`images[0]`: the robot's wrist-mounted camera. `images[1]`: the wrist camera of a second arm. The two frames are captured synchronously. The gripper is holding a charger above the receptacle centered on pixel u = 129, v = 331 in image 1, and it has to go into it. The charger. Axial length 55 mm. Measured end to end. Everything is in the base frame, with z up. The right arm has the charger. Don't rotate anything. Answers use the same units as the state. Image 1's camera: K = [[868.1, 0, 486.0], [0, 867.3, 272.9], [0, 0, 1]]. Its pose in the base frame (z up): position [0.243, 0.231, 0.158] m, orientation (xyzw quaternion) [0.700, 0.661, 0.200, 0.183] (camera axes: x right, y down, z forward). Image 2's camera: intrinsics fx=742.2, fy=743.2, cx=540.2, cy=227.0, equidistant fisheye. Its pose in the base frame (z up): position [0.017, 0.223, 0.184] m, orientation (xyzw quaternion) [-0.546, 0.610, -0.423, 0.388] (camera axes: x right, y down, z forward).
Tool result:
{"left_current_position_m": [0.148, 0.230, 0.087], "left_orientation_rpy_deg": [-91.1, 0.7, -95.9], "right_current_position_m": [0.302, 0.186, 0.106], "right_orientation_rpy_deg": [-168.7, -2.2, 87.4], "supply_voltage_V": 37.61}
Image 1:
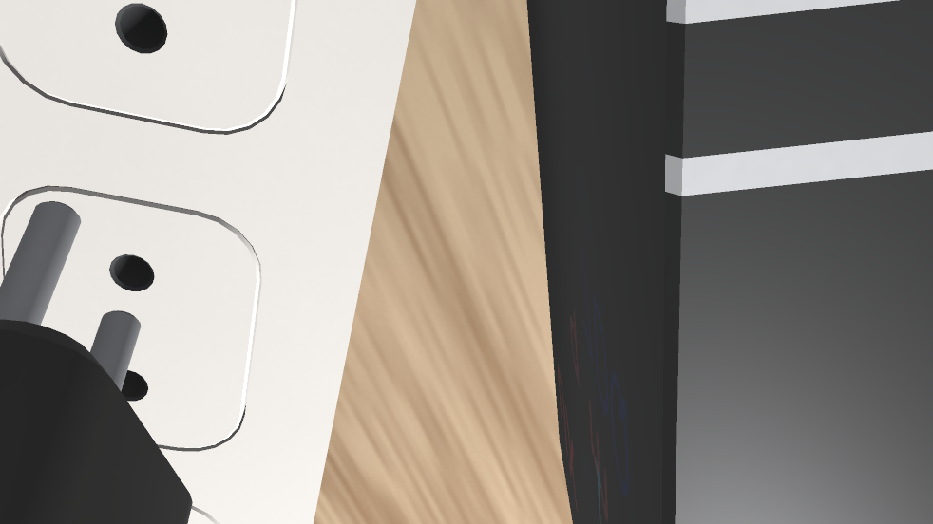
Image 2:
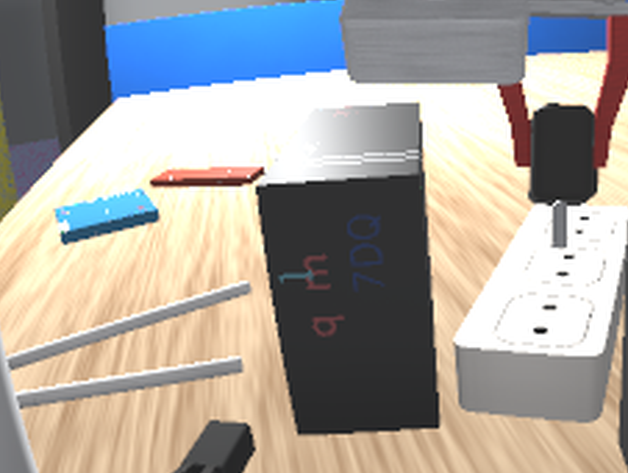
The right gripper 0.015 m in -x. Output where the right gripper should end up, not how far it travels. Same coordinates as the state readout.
[0.287, 0.186, 0.106]
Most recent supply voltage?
37.61 V
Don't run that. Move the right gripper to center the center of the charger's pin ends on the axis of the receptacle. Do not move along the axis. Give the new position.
[0.321, 0.180, 0.106]
